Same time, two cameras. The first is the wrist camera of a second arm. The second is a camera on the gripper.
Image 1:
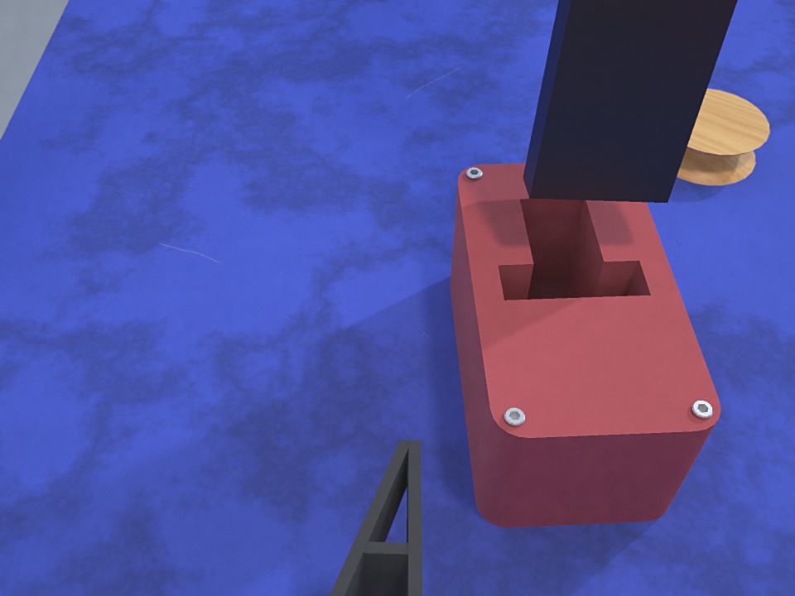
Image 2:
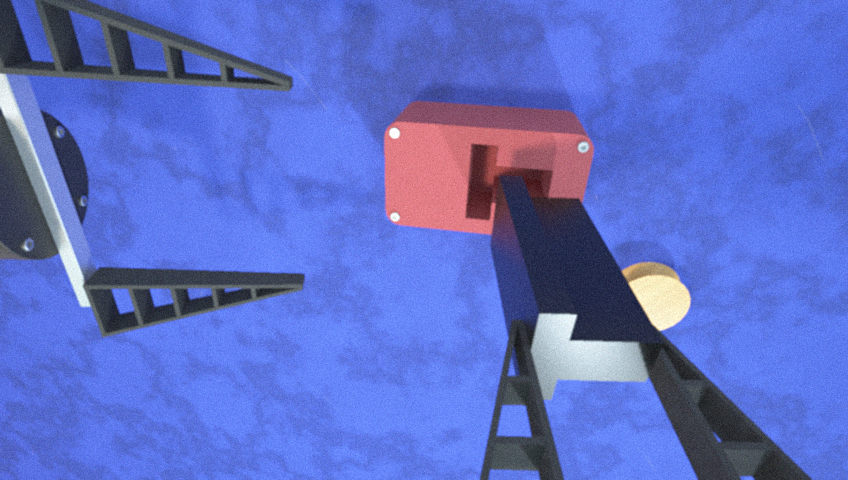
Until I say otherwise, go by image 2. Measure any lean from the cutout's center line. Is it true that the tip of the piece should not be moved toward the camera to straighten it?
Yes
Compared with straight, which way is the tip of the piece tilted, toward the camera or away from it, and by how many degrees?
Toward the camera, 6°
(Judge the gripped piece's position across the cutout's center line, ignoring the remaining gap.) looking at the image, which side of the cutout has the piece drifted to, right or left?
right
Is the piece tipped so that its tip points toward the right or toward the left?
Its tip points toward the left.
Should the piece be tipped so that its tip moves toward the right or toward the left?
Its tip should move toward the right.
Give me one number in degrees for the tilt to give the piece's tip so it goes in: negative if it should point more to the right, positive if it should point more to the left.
-8°
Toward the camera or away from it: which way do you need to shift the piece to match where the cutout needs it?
Toward
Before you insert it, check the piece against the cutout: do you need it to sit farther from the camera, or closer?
Closer
